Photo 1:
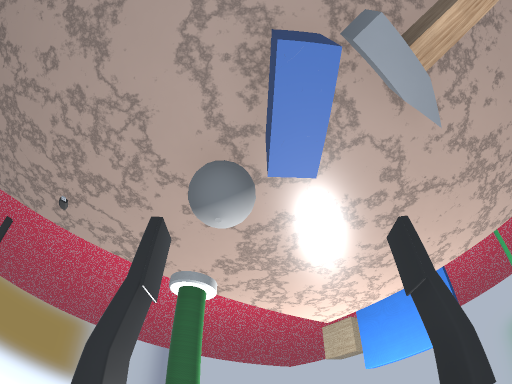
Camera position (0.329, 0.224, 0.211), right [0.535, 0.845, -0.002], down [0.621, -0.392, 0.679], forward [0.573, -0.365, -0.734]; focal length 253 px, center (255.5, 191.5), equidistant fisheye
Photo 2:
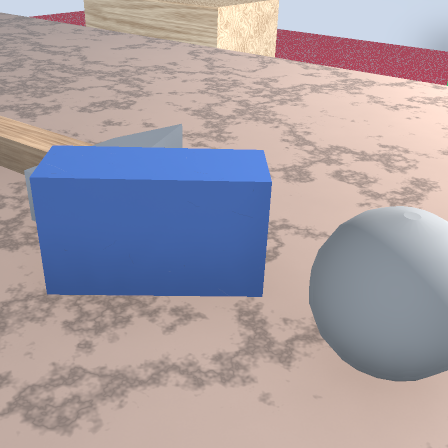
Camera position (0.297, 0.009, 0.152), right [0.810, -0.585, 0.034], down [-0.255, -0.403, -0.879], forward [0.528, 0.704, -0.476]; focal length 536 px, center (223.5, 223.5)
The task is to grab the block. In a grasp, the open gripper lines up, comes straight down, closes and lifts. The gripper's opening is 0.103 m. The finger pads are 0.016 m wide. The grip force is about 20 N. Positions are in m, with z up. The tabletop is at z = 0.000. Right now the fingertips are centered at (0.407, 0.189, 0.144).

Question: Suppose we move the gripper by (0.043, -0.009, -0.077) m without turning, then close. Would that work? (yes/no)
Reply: no

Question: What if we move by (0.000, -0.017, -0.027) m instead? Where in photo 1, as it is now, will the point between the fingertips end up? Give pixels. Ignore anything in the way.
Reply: (252, 201)

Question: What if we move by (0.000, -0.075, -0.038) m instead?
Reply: (179, 221)
